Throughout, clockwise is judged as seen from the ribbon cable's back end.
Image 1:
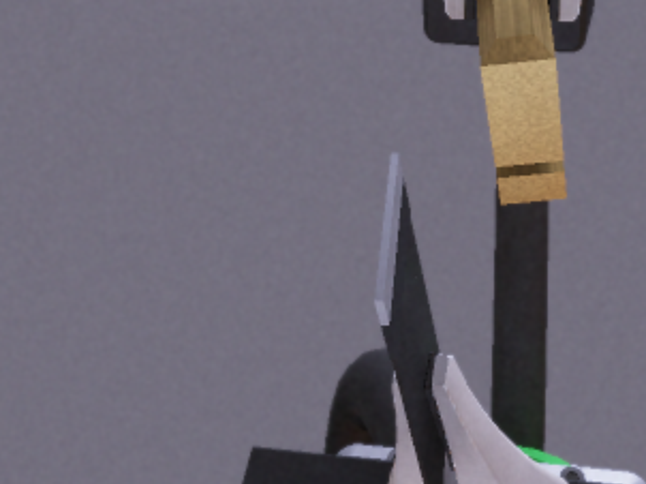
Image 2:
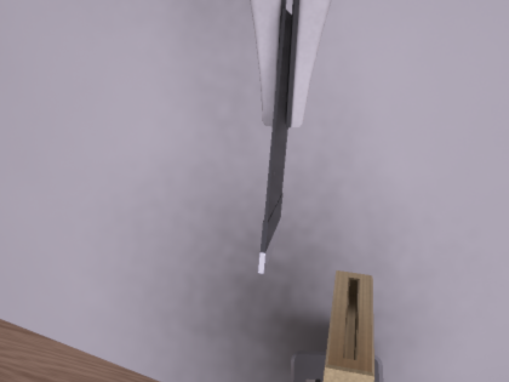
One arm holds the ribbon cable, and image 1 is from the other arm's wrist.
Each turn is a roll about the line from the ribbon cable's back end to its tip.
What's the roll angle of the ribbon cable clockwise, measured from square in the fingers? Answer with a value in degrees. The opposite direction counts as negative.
+8.2
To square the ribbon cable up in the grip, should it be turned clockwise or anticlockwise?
Anticlockwise
